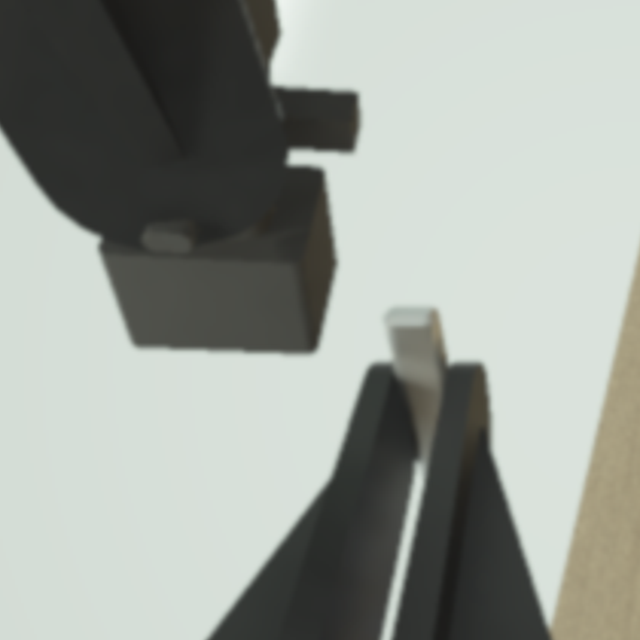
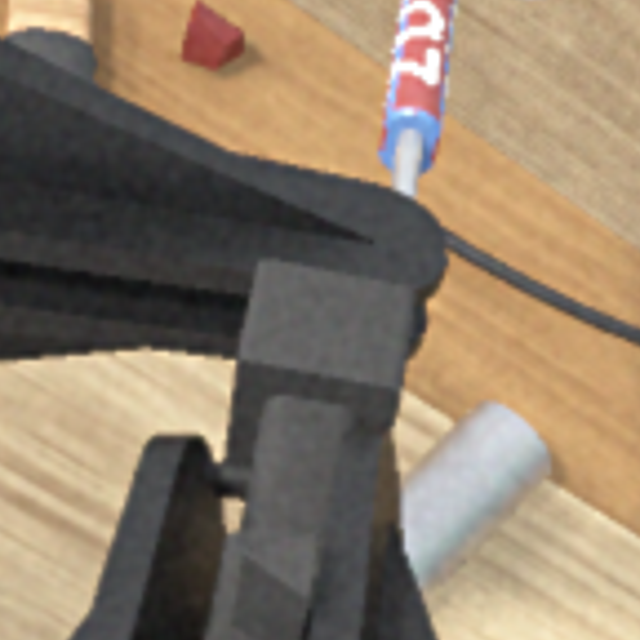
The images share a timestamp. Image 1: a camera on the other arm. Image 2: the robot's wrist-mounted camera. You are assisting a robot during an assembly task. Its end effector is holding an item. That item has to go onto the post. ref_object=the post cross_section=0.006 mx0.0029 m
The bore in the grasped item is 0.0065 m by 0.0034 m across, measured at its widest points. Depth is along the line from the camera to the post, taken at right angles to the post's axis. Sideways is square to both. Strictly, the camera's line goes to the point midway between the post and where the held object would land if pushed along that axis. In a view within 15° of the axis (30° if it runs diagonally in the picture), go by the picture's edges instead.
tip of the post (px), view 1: (409, 310)
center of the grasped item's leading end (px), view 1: (240, 302)
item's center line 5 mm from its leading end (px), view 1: (230, 263)
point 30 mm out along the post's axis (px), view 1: (353, 56)
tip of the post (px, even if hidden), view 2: (375, 395)
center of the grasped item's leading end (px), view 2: (326, 333)
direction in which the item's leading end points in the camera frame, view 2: [0.03, -0.80, 0.60]
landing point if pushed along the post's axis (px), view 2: (336, 277)
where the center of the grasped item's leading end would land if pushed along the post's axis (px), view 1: (260, 356)
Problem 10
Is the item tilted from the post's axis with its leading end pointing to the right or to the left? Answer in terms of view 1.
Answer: left
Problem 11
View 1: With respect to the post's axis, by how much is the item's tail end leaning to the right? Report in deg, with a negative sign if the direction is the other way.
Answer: 6
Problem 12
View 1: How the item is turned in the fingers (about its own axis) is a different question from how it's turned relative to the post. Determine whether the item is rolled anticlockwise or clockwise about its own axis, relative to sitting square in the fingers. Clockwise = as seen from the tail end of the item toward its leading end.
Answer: clockwise
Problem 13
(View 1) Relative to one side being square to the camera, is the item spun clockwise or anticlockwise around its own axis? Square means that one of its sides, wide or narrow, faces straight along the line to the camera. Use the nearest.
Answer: clockwise
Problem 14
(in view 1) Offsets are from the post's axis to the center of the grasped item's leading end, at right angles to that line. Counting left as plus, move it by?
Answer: -15 mm
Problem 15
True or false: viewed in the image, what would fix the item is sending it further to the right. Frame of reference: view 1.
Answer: True
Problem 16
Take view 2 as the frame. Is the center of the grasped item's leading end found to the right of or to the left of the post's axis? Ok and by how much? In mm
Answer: 5 mm left
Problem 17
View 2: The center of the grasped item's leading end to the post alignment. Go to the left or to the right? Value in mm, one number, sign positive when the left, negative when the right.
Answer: -5
